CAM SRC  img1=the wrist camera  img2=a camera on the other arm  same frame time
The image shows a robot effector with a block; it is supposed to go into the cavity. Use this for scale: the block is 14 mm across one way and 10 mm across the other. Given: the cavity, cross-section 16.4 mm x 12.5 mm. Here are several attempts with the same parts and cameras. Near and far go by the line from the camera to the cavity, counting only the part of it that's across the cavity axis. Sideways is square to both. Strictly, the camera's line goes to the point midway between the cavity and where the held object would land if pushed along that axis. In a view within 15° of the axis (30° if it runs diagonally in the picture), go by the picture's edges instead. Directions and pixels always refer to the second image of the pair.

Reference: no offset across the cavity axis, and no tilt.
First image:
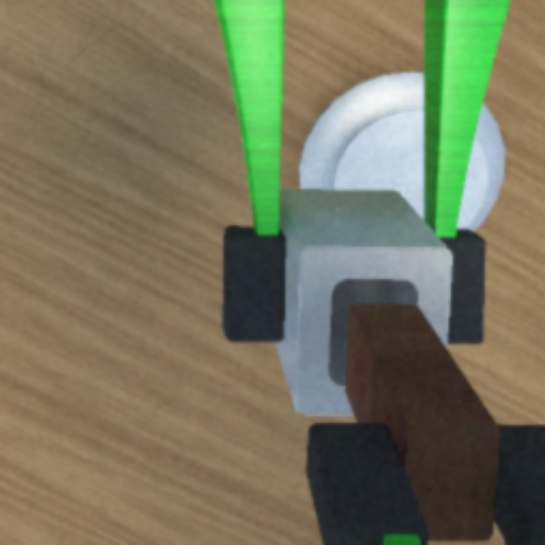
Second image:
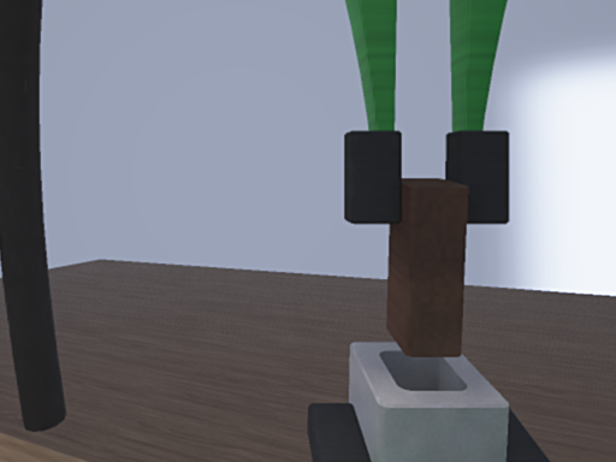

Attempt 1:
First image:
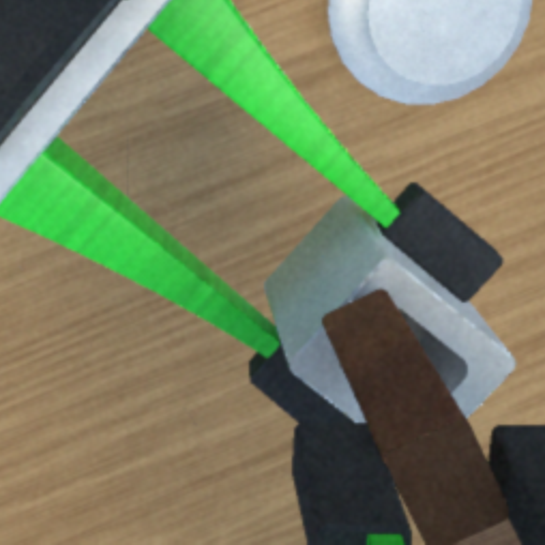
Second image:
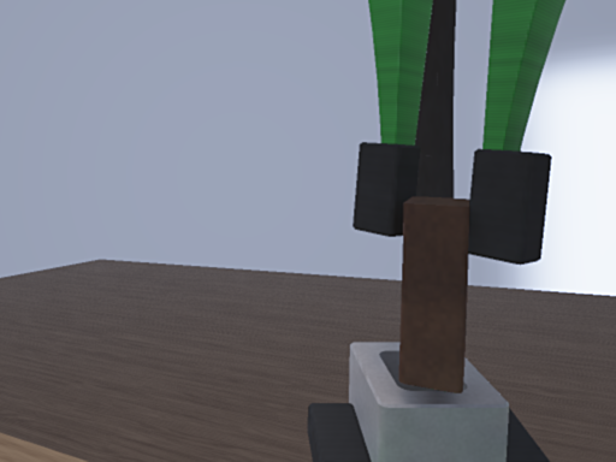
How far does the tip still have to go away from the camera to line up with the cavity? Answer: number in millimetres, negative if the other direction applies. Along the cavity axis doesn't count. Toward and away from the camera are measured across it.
7.3

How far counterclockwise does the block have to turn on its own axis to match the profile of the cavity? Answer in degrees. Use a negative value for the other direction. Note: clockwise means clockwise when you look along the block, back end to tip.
24

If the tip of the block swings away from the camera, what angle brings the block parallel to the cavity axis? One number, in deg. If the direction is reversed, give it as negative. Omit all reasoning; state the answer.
3

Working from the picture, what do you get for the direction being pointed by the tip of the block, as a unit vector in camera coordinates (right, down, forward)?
[-0.01, 1.00, 0.05]

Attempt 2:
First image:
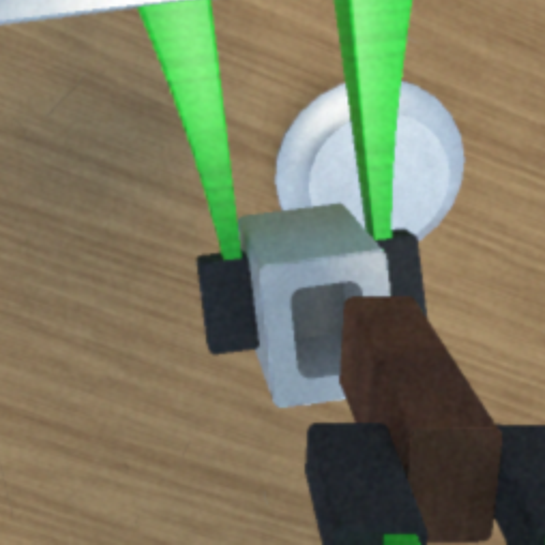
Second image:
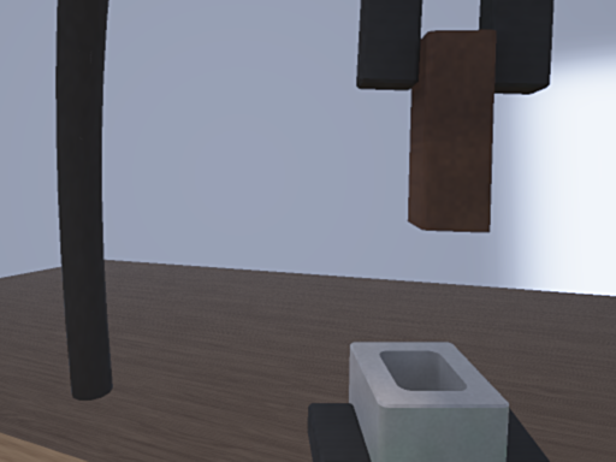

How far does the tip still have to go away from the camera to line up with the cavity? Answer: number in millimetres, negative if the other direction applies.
11.1

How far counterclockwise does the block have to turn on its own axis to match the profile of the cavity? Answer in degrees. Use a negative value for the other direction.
8

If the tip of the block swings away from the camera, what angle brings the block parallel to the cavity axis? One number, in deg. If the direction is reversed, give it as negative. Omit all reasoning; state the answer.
5

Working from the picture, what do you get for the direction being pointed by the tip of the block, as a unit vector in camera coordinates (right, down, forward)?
[-0.02, 1.00, 0.02]
